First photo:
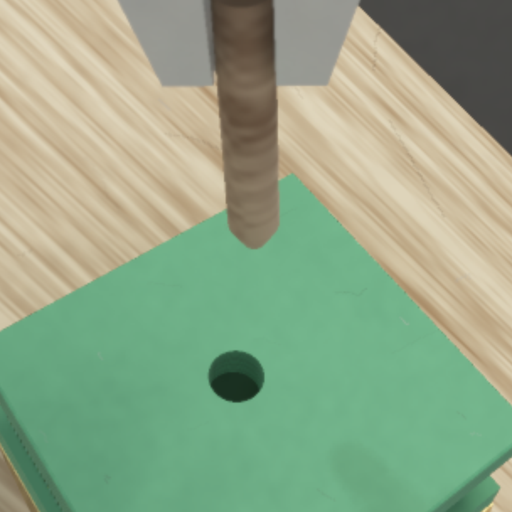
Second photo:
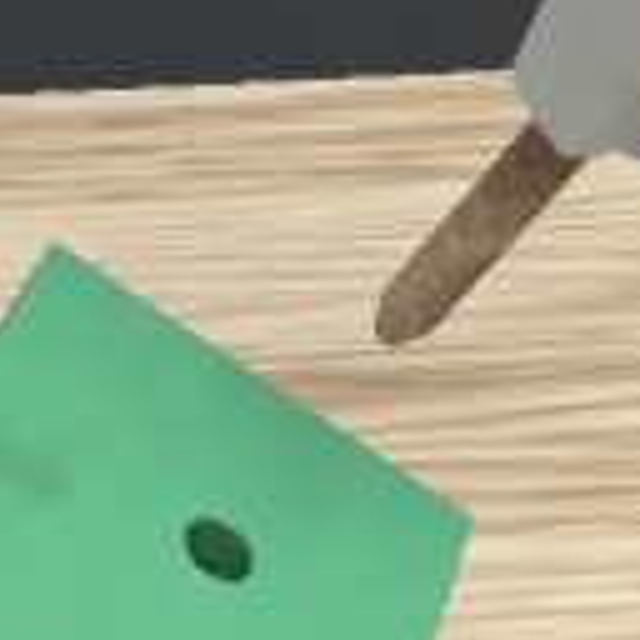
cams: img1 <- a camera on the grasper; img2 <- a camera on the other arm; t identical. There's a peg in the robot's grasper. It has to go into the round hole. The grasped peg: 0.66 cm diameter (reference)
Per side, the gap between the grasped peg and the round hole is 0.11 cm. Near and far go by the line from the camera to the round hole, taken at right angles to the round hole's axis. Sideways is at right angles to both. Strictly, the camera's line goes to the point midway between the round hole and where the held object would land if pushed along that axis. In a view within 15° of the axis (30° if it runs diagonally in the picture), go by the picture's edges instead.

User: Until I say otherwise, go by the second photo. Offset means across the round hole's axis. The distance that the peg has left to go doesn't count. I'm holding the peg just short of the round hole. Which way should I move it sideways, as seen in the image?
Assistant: Right.
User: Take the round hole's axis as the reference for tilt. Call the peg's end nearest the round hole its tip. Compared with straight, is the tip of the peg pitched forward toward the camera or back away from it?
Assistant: The tip is pitched forward toward the camera.
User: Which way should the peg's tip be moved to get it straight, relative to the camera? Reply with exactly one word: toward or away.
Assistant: away
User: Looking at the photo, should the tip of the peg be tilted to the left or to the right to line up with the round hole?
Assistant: To the right.
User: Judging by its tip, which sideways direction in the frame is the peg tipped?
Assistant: Left
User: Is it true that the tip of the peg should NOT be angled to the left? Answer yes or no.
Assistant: yes
